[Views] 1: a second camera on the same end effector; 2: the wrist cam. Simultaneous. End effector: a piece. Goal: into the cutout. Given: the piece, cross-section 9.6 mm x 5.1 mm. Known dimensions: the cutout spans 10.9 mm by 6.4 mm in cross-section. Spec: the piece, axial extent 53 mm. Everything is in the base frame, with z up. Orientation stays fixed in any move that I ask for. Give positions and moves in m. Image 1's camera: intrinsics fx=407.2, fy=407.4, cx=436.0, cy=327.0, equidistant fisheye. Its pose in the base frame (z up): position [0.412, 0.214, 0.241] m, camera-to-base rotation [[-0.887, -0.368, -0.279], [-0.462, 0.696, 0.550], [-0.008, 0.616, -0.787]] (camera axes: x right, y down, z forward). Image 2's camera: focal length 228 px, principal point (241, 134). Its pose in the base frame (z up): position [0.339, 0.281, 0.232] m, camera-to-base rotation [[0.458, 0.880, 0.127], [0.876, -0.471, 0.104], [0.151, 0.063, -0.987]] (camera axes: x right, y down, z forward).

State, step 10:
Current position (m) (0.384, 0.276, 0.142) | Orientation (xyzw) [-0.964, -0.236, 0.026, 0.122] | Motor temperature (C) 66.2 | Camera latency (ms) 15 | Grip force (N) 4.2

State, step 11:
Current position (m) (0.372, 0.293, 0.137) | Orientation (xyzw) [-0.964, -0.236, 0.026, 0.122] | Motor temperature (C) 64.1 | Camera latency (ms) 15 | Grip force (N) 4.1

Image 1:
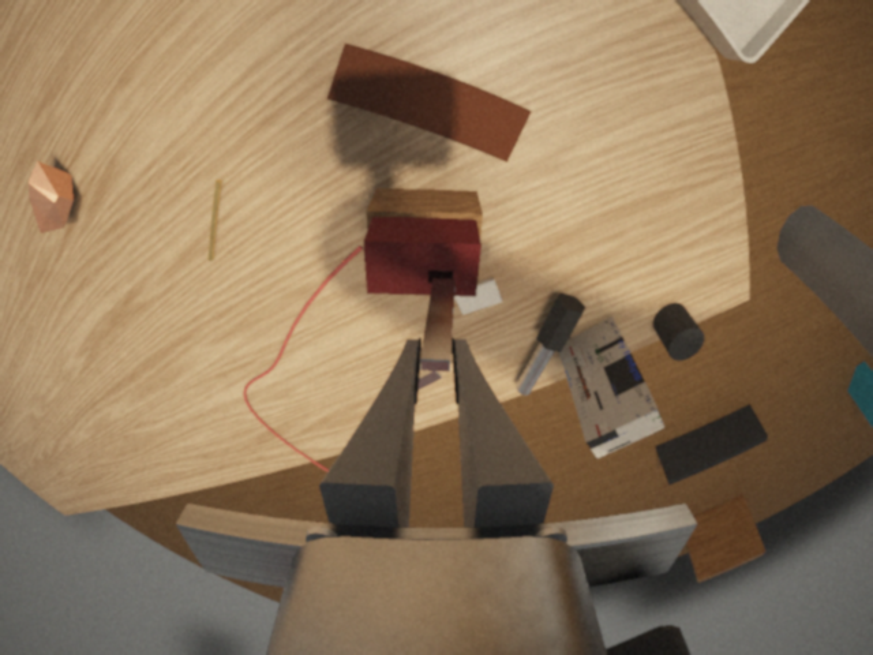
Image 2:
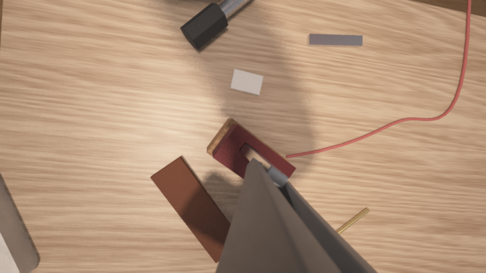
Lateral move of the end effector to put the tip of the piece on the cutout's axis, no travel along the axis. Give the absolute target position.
(0.373, 0.294, 0.137)
